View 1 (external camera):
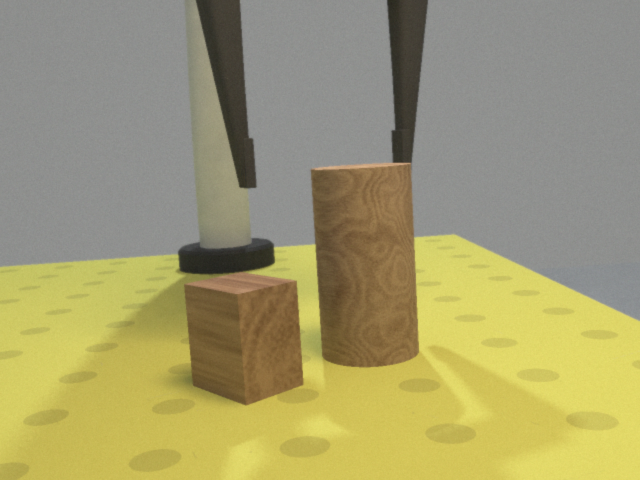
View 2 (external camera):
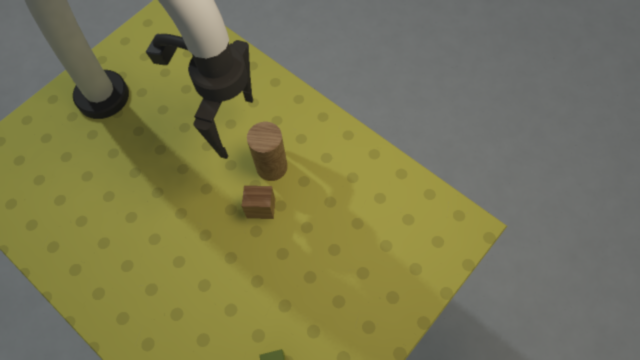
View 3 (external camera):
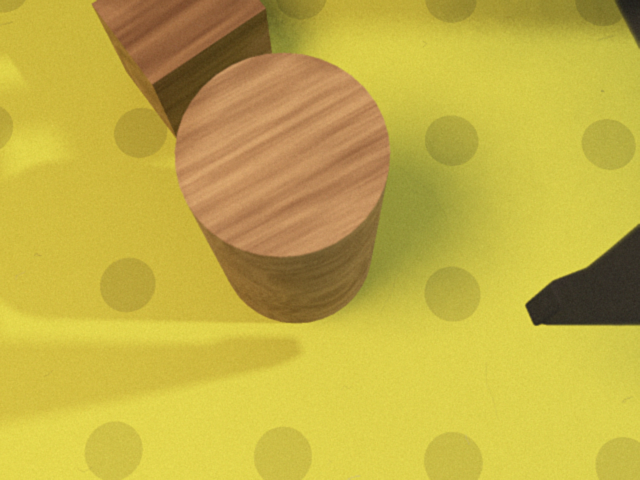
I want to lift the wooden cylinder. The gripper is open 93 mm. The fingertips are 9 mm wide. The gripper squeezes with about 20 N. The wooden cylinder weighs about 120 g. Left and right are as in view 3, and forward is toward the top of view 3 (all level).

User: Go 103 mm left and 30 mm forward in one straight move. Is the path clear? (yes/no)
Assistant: no
